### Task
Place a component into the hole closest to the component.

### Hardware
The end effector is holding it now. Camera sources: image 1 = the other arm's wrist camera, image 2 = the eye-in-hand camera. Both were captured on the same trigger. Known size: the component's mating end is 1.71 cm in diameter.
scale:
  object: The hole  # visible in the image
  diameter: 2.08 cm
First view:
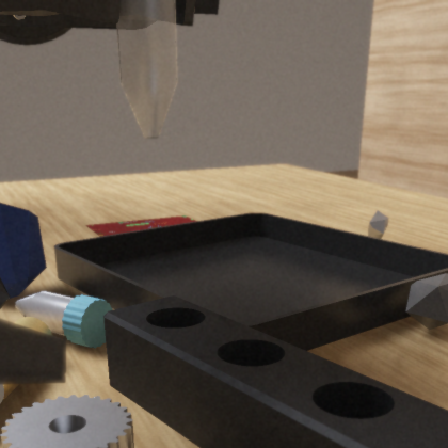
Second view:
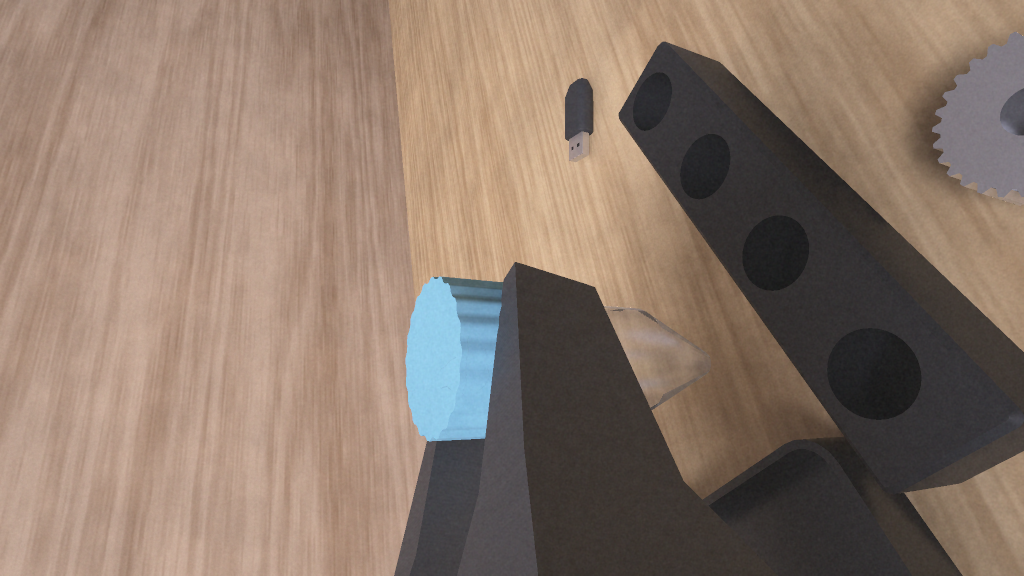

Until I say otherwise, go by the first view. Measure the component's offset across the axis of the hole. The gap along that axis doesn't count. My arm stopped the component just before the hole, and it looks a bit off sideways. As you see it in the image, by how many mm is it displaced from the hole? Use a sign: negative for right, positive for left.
+6 mm
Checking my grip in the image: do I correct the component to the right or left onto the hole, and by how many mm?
Right, 6 mm
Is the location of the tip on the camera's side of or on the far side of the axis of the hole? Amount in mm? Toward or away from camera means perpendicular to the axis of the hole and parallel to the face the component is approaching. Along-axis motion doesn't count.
1 mm to the camera's side
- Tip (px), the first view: x=151, y=137
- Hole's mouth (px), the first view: x=175, y=317
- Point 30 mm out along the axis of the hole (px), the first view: x=172, y=231
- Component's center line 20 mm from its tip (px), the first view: x=148, y=64
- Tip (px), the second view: x=701, y=363
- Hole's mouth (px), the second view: x=870, y=373
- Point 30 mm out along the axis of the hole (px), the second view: x=784, y=372
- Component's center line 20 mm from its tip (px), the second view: x=607, y=361
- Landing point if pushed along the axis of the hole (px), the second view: x=896, y=367
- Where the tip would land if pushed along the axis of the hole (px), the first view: x=159, y=319
